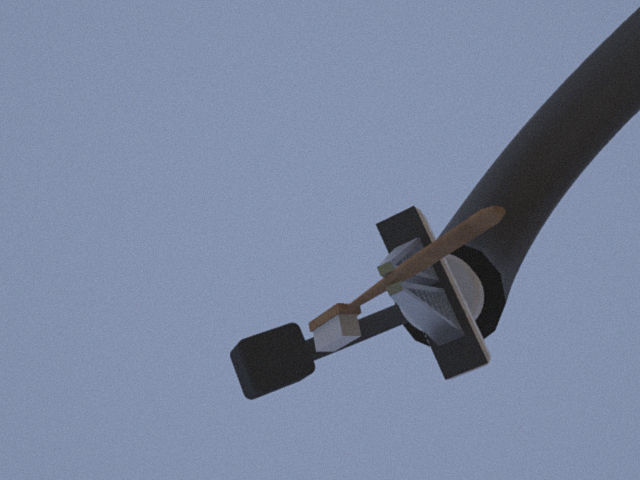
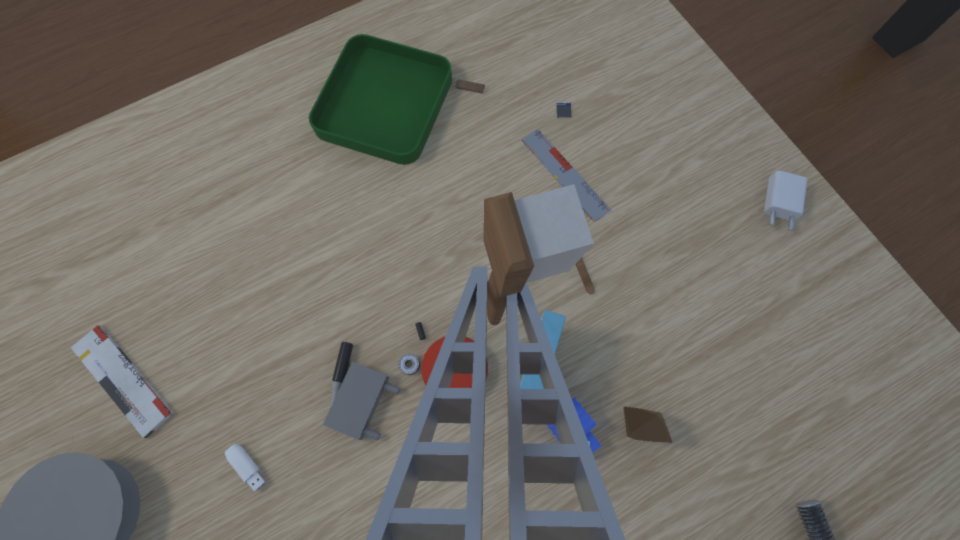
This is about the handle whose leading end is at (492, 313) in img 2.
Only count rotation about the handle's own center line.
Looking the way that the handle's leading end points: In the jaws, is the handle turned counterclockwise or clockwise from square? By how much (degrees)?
counterclockwise, 16°

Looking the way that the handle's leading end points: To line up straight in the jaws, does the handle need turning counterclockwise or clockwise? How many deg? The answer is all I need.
clockwise, 16°

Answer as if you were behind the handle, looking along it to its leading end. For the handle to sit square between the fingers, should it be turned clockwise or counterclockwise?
clockwise

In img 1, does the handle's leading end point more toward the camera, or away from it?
toward

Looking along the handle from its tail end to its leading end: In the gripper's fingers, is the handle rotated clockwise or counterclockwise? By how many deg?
counterclockwise, 16°

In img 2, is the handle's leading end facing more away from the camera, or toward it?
away
